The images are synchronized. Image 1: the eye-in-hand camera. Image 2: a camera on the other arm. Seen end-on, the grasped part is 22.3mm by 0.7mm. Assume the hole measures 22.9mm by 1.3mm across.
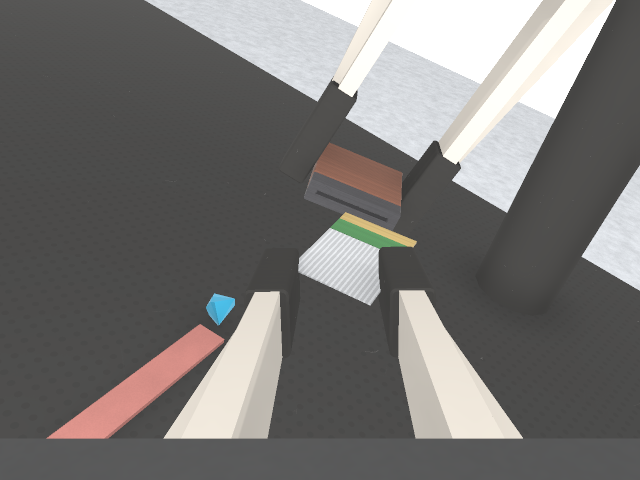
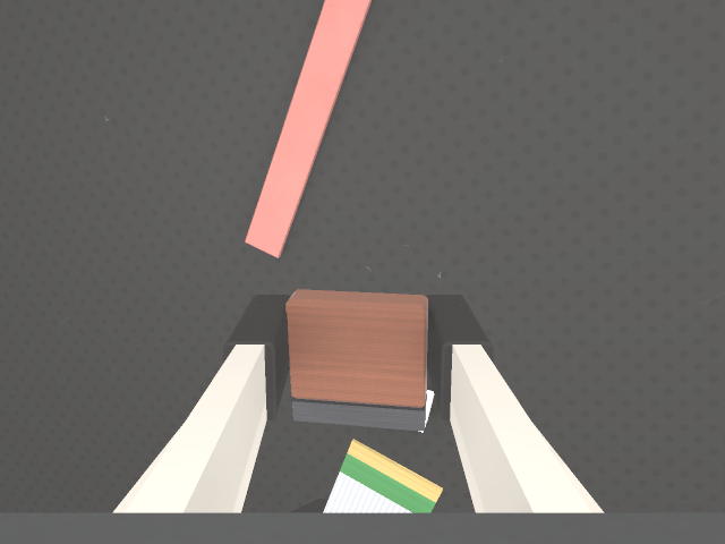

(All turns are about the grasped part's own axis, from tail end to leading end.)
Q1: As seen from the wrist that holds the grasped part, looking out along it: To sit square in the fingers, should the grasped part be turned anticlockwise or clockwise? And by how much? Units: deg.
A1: 11 degrees anticlockwise
